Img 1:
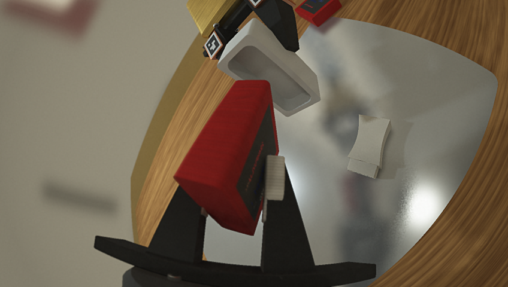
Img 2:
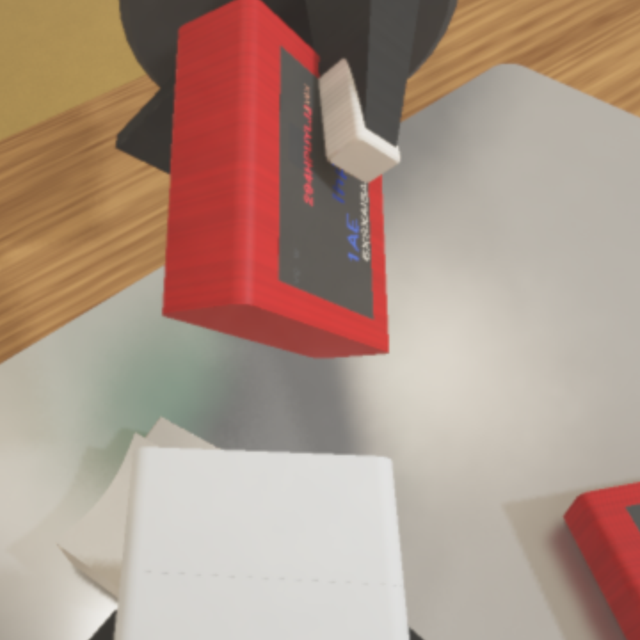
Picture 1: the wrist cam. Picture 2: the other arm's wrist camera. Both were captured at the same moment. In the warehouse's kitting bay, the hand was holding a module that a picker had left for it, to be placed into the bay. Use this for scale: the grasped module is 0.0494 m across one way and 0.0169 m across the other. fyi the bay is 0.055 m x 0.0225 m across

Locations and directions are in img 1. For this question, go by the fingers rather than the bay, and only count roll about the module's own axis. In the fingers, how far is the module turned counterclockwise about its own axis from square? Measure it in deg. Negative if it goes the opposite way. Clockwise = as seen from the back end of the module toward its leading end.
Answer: +13
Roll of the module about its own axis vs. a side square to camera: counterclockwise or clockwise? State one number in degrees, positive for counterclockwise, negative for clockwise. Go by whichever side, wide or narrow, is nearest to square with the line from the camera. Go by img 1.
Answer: +25
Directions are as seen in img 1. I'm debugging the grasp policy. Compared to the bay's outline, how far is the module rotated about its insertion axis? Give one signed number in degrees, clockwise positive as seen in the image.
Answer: 36°
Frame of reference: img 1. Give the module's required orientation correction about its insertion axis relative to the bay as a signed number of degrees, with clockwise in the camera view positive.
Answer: -36°
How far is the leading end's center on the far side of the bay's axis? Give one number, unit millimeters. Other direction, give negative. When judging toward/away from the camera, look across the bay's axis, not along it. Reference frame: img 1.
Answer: +4
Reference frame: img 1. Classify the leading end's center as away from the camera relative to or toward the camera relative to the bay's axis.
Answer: Away
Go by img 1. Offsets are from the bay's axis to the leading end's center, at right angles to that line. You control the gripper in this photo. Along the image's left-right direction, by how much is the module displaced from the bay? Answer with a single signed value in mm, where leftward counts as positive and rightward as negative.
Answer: +4 mm
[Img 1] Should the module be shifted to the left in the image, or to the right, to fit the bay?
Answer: It should be shifted to the right.
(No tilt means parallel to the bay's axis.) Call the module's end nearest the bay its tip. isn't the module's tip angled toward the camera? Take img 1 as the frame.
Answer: no
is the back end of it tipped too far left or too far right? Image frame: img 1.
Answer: left
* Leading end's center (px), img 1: (259, 121)
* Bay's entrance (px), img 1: (272, 82)
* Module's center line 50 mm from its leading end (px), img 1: (222, 212)
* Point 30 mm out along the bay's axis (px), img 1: (268, 122)
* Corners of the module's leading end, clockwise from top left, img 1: (233, 80), (269, 79), (279, 153), (252, 150)
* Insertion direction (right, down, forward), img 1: [0.12, -0.86, 0.50]
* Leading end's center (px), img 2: (287, 336)
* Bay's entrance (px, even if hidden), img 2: (253, 504)
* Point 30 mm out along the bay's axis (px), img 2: (254, 325)
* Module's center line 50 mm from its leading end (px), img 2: (288, 82)
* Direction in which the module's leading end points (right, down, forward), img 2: [-0.04, 0.95, -0.30]
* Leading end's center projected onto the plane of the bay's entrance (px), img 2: (291, 504)
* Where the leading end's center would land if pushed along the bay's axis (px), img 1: (264, 86)
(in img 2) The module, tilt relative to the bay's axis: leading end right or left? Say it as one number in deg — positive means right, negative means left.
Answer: -1
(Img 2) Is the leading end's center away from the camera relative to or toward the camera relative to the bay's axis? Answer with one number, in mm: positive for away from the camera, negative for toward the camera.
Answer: -1
